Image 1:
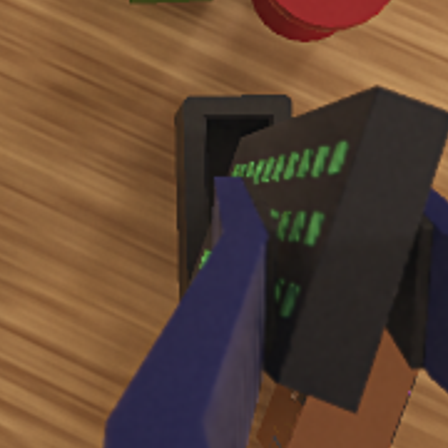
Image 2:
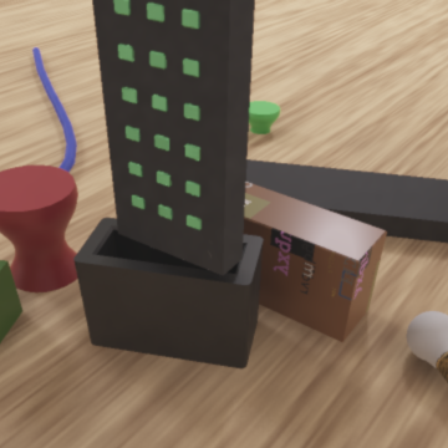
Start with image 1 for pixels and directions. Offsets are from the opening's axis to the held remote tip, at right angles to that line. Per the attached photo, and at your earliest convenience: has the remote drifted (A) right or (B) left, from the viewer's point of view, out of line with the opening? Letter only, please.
B
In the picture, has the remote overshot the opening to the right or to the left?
It has overshot to the left.
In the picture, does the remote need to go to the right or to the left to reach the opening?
It needs to go to the right.
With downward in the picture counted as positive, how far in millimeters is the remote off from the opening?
+3.7 mm
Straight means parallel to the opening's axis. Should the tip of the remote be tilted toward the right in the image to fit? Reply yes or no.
yes
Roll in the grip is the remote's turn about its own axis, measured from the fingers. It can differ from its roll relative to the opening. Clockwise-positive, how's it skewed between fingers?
+21°
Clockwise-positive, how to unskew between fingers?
-21°
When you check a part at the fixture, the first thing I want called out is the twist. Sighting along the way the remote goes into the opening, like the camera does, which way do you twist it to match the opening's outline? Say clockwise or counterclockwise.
counterclockwise
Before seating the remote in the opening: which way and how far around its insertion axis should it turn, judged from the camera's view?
counterclockwise 21°
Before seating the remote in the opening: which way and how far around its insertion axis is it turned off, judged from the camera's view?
clockwise 21°
